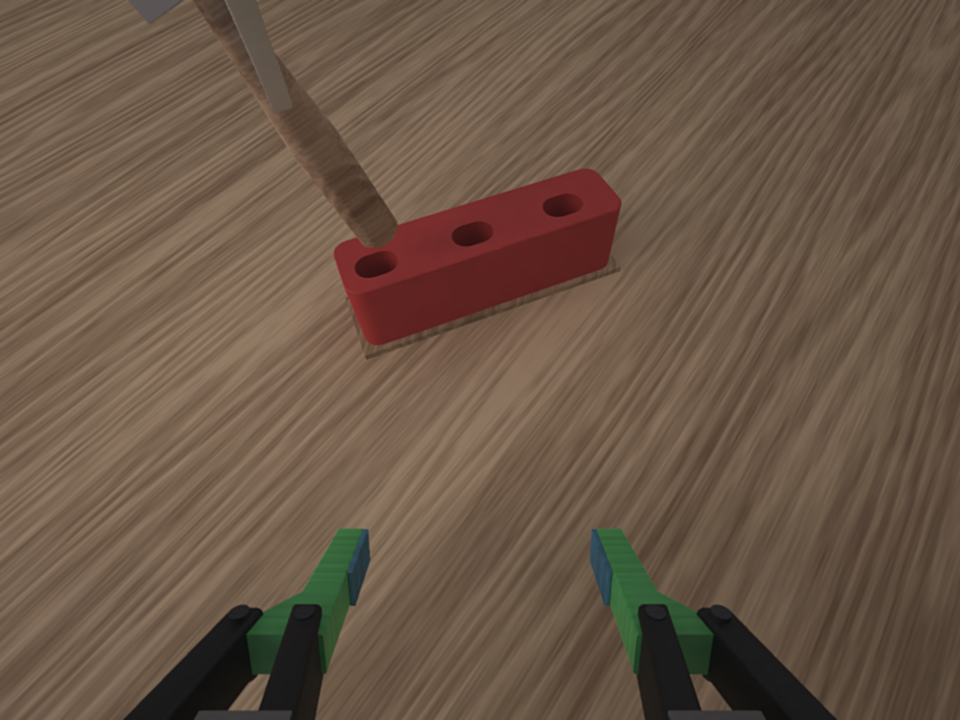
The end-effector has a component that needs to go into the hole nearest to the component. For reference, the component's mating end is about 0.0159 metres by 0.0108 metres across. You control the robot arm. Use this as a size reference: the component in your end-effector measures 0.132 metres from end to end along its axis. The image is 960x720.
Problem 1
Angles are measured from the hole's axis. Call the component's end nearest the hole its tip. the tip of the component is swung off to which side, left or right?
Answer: right

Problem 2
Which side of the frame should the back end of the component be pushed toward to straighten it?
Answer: Right

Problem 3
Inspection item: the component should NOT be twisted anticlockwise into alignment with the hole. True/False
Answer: True

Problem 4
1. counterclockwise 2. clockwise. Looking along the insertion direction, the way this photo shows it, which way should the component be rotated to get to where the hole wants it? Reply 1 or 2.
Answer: 2

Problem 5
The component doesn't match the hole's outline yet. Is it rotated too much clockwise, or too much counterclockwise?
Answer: It's rotated too much counterclockwise.

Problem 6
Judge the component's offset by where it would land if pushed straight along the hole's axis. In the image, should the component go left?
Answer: Yes

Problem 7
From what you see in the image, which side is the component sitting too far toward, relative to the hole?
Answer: The right

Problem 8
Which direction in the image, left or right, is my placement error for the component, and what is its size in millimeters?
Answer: Right, 5.8 mm

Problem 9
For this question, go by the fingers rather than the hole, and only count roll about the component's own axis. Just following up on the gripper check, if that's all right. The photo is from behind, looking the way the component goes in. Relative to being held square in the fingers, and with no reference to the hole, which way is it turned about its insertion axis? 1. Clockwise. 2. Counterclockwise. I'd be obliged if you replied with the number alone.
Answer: 2

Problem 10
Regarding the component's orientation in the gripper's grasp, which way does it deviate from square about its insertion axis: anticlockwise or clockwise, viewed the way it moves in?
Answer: Anticlockwise

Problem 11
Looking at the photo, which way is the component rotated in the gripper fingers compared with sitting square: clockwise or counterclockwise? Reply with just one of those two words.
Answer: counterclockwise
